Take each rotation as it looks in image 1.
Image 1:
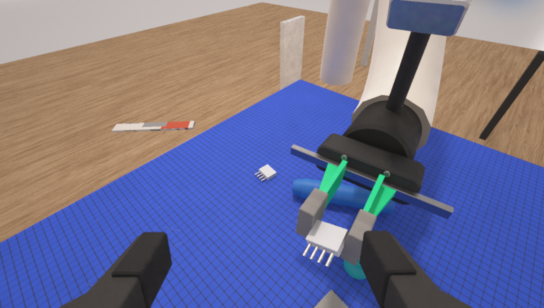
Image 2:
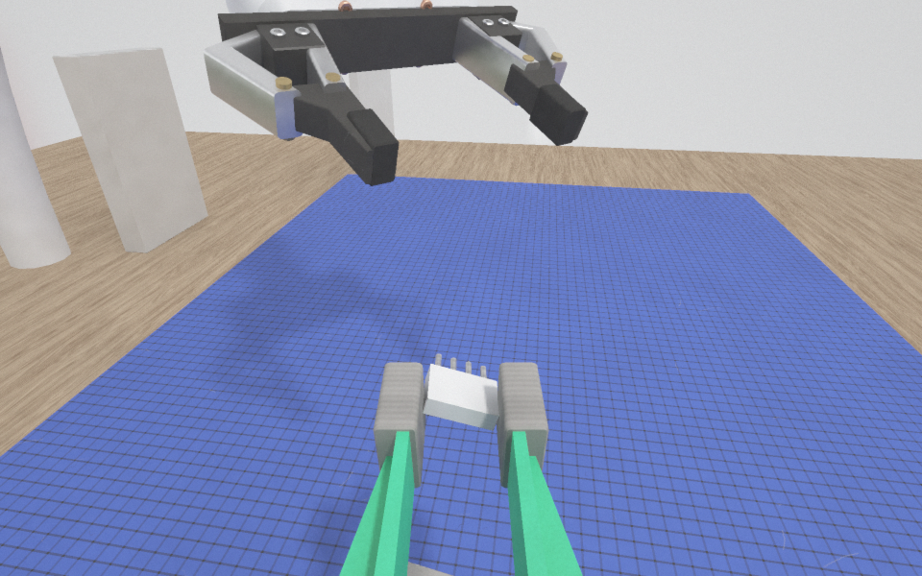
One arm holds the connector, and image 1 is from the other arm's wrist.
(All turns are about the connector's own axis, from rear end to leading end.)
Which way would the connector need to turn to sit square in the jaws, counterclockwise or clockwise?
clockwise
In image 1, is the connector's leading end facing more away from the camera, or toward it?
toward
